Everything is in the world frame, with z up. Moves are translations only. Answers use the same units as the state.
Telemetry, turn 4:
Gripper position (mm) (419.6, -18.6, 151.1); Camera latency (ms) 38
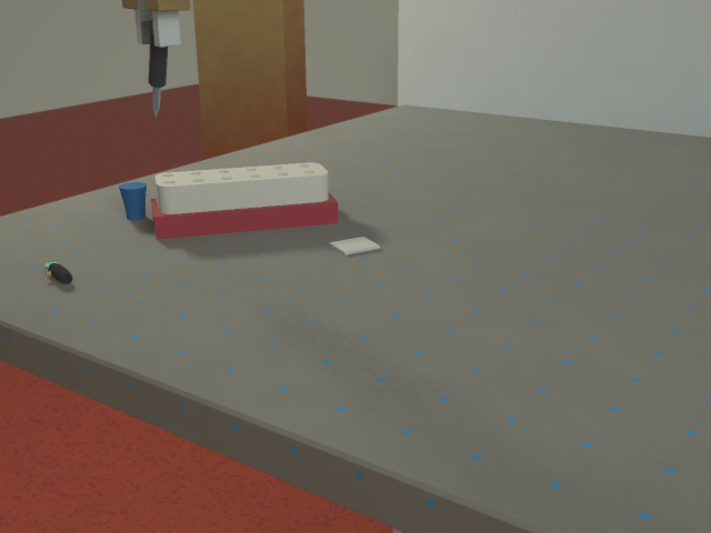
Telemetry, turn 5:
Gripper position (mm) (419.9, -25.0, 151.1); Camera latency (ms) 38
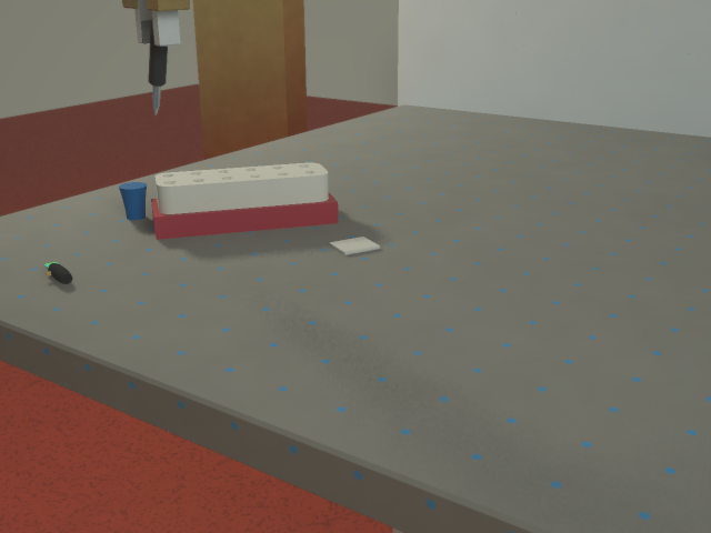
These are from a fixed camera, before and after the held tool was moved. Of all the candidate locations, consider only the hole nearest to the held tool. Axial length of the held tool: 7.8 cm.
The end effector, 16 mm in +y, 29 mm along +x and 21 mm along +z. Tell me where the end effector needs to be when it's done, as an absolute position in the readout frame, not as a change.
(448.9, -9.0, 172.1)
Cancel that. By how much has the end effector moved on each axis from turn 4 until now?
(0.3, -6.4, 0.0)
